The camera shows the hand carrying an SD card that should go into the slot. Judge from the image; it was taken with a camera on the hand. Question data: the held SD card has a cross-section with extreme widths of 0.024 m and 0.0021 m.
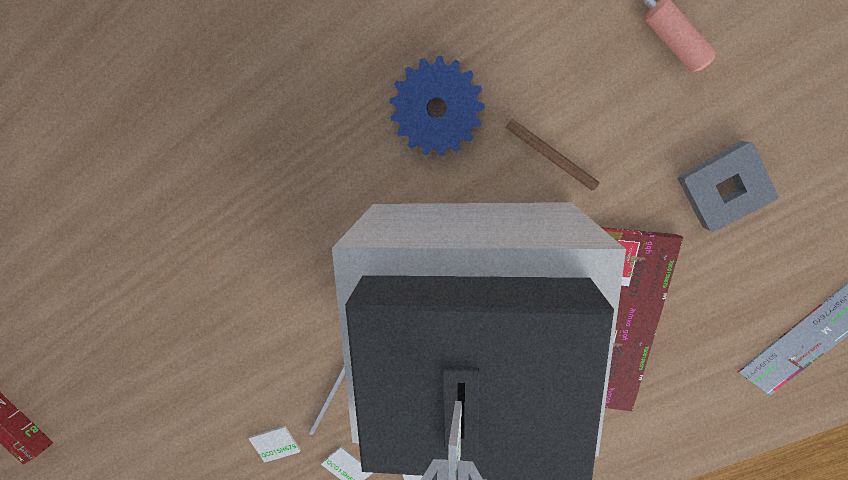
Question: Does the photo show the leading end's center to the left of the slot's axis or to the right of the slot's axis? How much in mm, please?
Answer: left, 1.1 mm

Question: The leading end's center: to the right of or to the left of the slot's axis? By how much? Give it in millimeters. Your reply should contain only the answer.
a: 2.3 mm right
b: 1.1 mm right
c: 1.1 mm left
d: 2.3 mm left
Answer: c

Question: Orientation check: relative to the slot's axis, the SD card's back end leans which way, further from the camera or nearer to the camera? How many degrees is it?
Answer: nearer, 21°

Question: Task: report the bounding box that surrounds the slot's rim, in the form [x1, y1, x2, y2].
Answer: [457, 382, 464, 438]

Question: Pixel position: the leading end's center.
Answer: (457, 437)

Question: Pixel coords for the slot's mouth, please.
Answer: (461, 411)

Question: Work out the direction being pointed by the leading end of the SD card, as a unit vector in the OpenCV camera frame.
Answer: [0.13, 0.06, 0.99]

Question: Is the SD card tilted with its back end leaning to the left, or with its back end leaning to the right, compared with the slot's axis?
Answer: left

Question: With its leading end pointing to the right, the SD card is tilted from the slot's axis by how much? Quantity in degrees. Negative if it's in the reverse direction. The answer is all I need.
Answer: 2

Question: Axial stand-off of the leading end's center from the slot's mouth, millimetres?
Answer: 12.2 mm

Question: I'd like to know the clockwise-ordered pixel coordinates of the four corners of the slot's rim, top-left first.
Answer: (457, 382), (464, 383), (464, 438), (457, 438)

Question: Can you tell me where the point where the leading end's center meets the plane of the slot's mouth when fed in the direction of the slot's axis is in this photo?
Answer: (457, 411)

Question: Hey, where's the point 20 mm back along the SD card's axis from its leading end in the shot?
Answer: (454, 470)

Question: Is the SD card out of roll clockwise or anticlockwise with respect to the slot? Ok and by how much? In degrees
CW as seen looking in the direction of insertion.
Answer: clockwise, 1°
